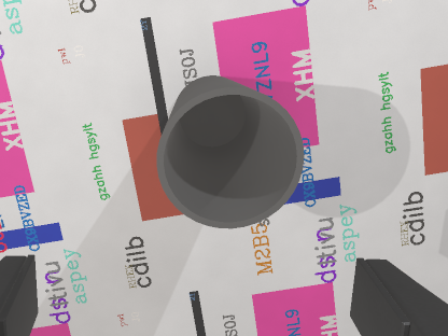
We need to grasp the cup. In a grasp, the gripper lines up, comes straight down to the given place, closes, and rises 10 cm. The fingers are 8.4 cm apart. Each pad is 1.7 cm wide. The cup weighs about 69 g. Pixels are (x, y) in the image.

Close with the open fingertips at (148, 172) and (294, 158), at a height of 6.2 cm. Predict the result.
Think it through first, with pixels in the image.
Way in: clear.
The fingers overlap it by 4.6 cm from their tips.
Width at the pads: 6.6 cm
Once gripped, the pads press on it about 10° from head-on.
Weight: about 69 g
Center of mass: (219, 132), 1.7 cm horizontally from the middle of where it's gripped
The pads can hold that.
Answer: It's held firmly, and lifts cleanly.
